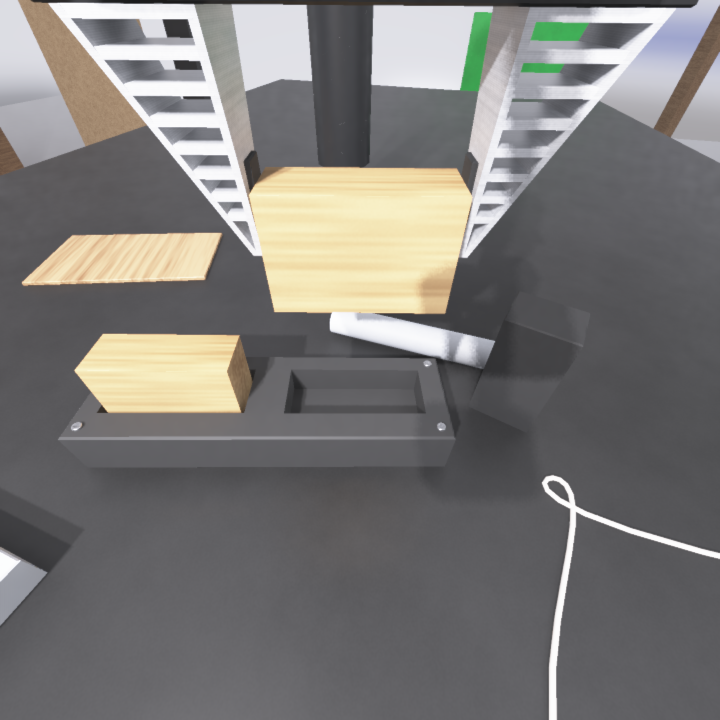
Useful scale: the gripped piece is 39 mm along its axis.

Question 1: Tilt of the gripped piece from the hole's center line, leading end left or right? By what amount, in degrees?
Right, 1 degree
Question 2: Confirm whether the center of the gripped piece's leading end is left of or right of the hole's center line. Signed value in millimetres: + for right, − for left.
0.7
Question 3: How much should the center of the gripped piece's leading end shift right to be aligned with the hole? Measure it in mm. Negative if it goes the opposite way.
-0.7
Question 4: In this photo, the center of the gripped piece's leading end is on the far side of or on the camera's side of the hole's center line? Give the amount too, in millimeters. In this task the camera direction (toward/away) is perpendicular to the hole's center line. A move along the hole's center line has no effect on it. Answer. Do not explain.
Far side, 1.1 mm
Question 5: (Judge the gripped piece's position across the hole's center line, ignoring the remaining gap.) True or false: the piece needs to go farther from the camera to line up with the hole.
False
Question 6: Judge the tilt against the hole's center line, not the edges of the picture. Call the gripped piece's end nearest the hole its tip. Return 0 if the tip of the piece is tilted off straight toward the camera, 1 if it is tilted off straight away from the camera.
1
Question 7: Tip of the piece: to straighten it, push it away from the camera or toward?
Toward
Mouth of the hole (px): (355, 390)
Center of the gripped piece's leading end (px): (360, 293)
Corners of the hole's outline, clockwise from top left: (291, 369), (417, 370), (426, 413), (283, 413)
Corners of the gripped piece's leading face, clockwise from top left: (284, 276), (435, 277), (445, 313), (274, 312)
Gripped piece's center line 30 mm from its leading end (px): (360, 212)
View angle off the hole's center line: 40 degrees
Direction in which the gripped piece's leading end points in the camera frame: [-0.01, 0.69, 0.72]
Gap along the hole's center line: 53.9 mm
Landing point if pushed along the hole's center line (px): (356, 388)
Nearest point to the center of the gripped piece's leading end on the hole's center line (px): (358, 295)
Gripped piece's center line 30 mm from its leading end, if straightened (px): (363, 211)
